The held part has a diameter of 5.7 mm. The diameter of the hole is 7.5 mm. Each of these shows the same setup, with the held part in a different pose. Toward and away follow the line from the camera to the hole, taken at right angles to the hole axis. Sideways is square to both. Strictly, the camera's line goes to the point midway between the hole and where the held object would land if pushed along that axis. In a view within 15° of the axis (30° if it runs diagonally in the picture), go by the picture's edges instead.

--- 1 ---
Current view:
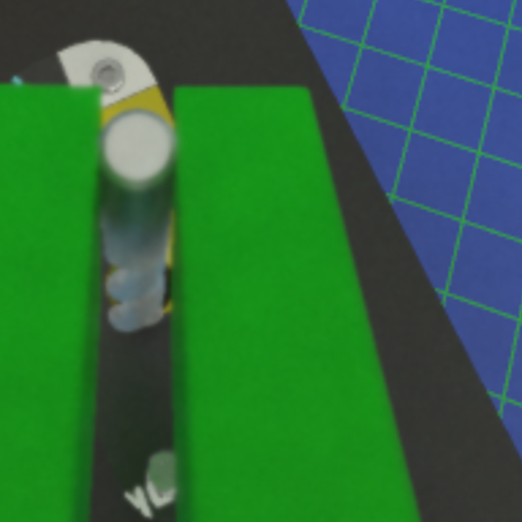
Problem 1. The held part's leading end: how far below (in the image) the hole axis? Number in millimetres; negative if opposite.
4

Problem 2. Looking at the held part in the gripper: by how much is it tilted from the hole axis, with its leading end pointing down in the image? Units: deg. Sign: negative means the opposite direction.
0

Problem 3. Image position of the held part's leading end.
[135, 314]

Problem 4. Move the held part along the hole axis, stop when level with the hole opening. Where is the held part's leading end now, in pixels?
[137, 319]

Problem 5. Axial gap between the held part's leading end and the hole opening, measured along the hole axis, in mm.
Hard to tell from nearly end-on: about 0 to 6 mm. A look from the side would settle it.

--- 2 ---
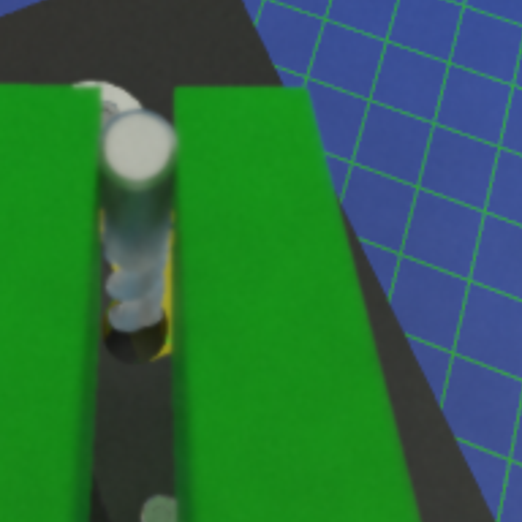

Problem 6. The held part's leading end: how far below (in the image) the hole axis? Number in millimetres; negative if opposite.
0

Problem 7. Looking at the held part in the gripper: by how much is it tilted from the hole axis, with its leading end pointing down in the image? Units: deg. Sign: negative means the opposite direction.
0

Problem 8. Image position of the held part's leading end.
[135, 314]

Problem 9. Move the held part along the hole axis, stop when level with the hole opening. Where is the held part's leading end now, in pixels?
[135, 327]

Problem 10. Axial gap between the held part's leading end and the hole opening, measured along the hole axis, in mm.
Hard to tell from nearly end-on: about 0 to 11 mm. A look from the side would settle it.

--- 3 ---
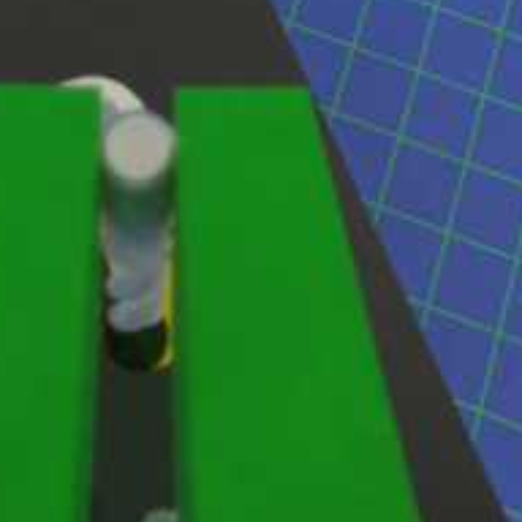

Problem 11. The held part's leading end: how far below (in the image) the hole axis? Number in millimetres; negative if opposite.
-2

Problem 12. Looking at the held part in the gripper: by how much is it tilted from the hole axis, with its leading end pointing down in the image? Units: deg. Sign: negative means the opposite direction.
10

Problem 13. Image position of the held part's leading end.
[135, 314]

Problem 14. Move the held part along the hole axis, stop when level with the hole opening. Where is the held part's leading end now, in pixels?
[135, 314]

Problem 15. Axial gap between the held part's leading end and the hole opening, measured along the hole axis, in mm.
Hard to tell from nearly end-on: about 0 to 9 mm. A look from the side would settle it.

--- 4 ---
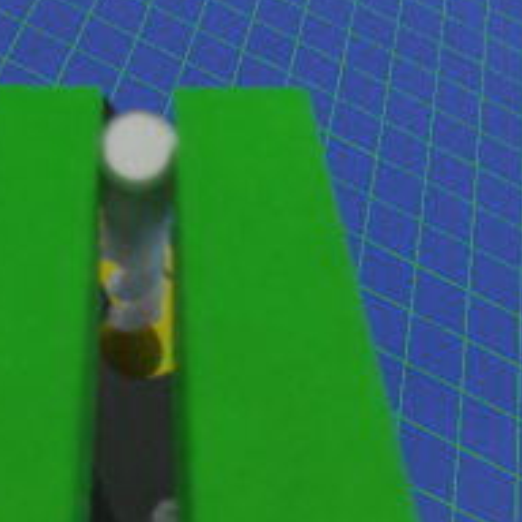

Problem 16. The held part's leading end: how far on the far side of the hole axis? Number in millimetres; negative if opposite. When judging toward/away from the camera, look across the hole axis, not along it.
1

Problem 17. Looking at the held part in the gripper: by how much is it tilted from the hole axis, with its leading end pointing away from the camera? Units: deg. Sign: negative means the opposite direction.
30

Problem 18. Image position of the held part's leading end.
[135, 314]

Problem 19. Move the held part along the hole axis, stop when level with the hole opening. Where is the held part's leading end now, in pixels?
[124, 332]

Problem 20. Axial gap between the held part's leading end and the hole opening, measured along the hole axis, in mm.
3 mm

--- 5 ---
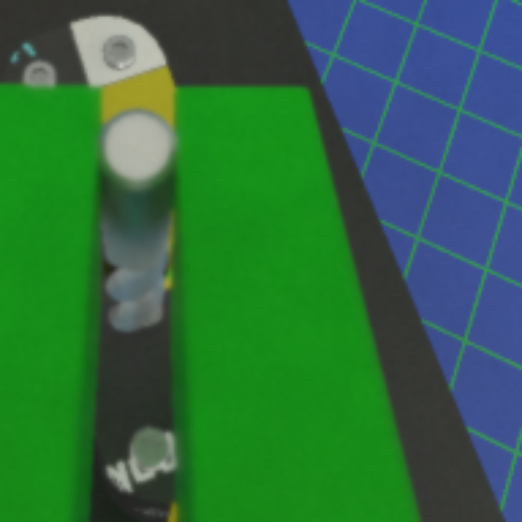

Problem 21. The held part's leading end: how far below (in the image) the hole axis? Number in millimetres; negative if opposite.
6

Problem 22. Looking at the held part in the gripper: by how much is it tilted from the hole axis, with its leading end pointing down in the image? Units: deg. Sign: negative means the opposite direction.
0

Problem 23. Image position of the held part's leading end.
[135, 314]

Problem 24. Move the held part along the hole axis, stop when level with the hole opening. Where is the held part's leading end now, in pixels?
[135, 316]

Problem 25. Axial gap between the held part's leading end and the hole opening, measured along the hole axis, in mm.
Hard to tell from nearly end-on: about 0 to 5 mm. A look from the side would settle it.

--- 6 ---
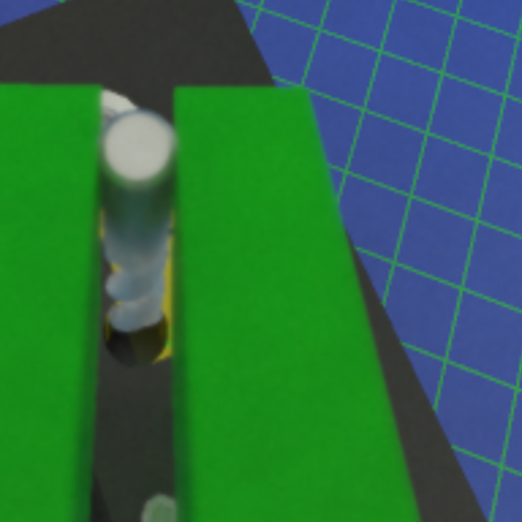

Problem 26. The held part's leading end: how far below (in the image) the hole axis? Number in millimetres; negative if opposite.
0

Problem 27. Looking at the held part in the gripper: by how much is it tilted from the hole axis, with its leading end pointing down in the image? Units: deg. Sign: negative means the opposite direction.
0

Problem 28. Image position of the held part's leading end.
[135, 314]

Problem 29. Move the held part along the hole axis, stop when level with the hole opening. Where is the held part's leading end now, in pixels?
[134, 334]

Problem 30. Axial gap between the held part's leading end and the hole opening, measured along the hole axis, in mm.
Hard to tell from nearly end-on: about 0 to 15 mm. A look from the side would settle it.

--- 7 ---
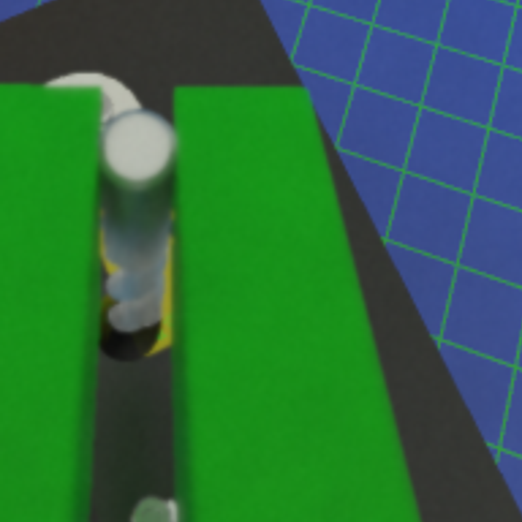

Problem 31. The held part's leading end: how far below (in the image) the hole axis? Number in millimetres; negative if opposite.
-1

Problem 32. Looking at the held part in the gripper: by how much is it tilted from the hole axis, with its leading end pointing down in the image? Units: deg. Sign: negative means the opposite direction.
-2

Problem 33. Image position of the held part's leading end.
[135, 314]

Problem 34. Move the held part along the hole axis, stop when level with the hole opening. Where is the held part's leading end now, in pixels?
[135, 315]

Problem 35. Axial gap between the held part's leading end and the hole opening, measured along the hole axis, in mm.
Hard to tell from nearly end-on: about 0 to 4 mm. A look from the side would settle it.

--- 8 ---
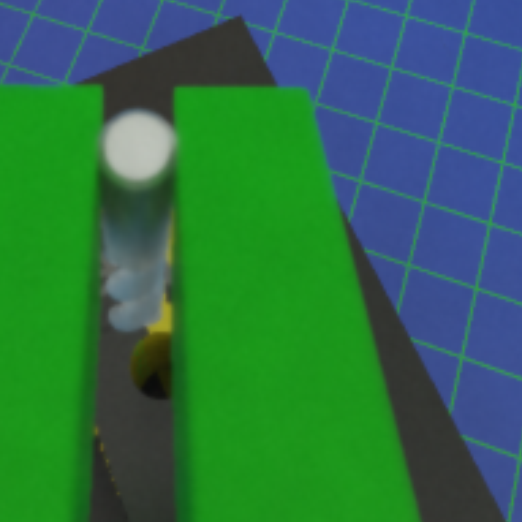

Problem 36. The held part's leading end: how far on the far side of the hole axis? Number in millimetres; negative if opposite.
0

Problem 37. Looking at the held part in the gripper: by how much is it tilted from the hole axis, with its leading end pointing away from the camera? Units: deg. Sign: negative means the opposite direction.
8

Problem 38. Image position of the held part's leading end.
[135, 314]

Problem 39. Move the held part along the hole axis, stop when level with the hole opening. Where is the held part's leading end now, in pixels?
[145, 365]

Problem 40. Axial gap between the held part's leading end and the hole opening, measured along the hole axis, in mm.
18 mm
